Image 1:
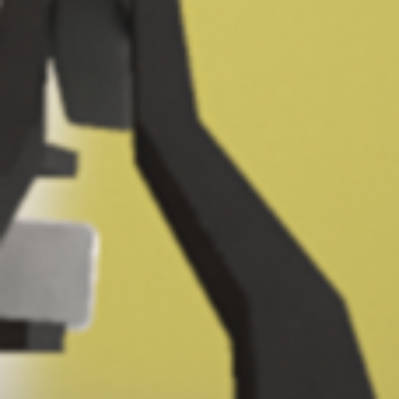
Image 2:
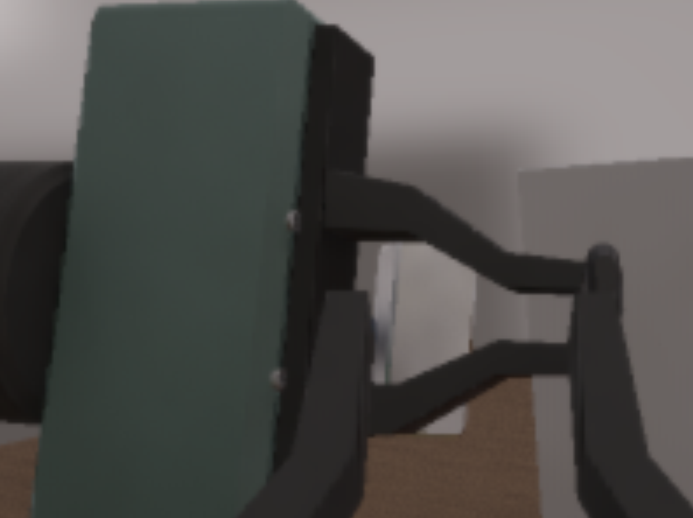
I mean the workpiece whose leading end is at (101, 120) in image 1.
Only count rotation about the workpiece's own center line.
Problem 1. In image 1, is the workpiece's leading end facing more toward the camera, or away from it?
Away

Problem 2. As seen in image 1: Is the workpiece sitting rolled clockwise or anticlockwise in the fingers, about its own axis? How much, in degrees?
8° clockwise

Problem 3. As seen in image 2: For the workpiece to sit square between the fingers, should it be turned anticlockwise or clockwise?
Clockwise

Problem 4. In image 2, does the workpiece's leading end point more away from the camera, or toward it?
Toward

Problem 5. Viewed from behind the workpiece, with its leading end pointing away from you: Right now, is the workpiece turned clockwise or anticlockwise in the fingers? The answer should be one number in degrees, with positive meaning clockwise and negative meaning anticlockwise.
8
